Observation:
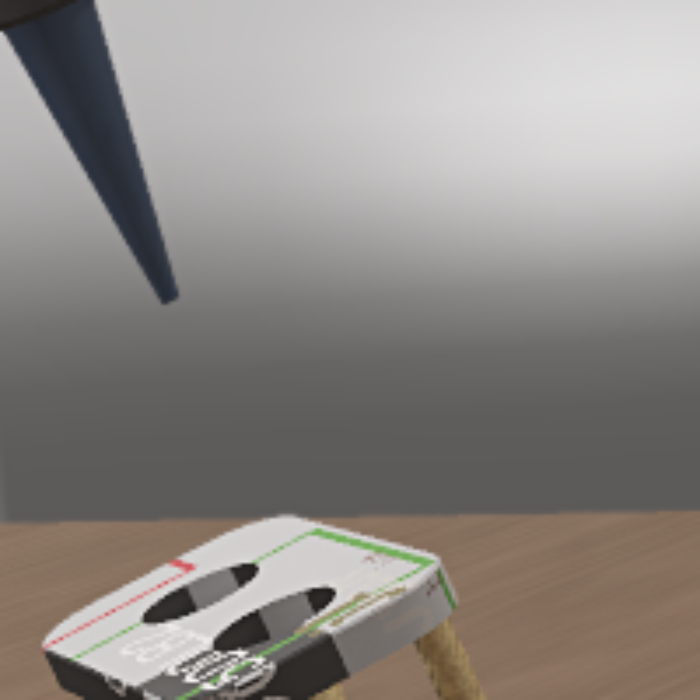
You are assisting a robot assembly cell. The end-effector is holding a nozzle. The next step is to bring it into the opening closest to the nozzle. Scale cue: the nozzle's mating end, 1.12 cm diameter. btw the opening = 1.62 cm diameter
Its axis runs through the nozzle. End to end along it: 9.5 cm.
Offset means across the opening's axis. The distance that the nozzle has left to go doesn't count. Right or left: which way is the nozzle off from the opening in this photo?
It's off to the right.
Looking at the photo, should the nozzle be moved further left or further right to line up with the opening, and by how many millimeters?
Further left, 4.6 mm
